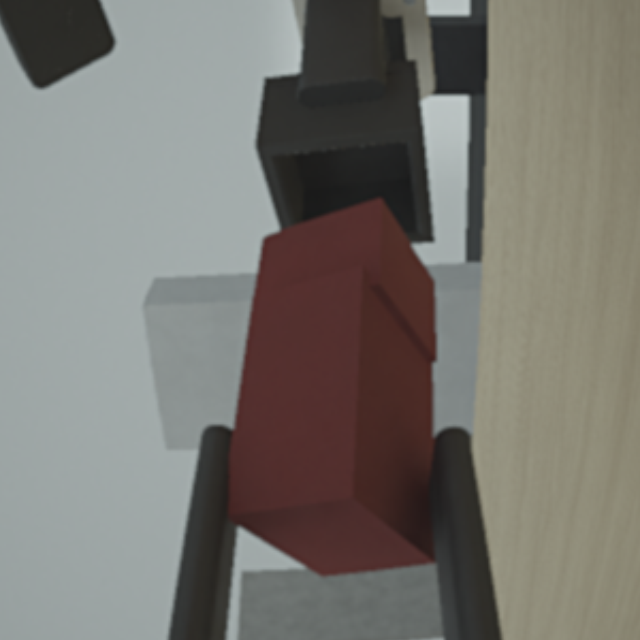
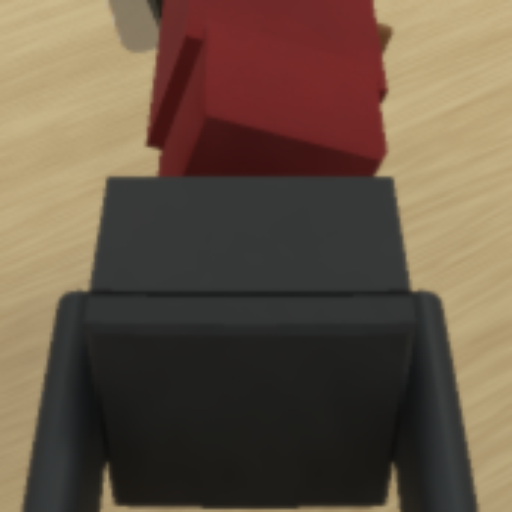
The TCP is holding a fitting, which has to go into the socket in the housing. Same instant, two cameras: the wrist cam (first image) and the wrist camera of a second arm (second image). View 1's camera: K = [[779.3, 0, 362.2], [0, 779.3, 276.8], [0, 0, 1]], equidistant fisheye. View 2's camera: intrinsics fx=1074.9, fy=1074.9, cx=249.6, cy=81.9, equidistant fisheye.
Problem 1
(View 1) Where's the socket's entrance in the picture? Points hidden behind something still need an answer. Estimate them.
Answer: (350, 198)

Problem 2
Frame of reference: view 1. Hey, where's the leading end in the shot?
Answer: (351, 255)

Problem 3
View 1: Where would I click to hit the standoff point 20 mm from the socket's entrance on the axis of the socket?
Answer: (350, 261)

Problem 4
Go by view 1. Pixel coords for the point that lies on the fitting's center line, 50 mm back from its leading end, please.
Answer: (339, 455)

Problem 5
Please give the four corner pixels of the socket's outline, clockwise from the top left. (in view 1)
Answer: (275, 158), (407, 143), (418, 234), (300, 245)

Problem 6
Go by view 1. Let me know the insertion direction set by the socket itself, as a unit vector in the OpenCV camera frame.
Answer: [-0.01, -0.77, 0.64]

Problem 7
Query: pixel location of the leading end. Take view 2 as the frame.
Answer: (265, 203)

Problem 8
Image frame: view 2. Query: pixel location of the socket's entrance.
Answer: (250, 277)

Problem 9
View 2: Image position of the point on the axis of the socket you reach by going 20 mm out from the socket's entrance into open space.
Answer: (250, 188)

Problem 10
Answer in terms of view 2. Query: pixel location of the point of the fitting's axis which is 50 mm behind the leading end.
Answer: (263, 23)

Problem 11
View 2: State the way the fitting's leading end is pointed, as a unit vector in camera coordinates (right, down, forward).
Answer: [0.00, 0.60, -0.80]

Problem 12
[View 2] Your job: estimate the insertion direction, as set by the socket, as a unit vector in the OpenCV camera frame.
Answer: [0.00, 0.56, -0.83]

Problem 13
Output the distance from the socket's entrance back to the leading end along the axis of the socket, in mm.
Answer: 16.0 mm

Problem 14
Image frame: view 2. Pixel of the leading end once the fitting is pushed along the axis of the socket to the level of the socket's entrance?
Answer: (266, 275)

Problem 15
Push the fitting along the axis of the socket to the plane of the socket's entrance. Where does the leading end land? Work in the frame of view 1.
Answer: (350, 205)

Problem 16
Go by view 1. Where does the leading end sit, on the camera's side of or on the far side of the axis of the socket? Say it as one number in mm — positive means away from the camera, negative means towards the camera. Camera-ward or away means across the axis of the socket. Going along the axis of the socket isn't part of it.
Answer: 2.4

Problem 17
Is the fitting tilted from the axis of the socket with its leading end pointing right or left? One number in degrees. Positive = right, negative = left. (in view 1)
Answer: 3

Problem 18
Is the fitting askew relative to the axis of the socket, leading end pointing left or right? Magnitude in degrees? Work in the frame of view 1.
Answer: Right, 3°

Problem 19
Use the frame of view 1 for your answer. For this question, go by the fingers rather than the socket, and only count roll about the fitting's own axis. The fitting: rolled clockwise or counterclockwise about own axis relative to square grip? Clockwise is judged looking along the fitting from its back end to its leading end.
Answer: Counterclockwise

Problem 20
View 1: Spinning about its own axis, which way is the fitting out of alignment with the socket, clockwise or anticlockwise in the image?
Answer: It's out anticlockwise.

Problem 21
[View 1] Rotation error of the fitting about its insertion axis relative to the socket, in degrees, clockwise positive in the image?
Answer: -19

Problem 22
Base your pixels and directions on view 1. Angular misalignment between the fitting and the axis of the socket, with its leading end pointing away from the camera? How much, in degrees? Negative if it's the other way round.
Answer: 0

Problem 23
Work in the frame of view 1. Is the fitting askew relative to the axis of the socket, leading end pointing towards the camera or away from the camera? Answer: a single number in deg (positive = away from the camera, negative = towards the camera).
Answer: 0

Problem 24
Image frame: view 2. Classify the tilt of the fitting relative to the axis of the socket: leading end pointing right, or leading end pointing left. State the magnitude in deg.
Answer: 0°

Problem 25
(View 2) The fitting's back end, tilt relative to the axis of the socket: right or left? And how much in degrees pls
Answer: 0°
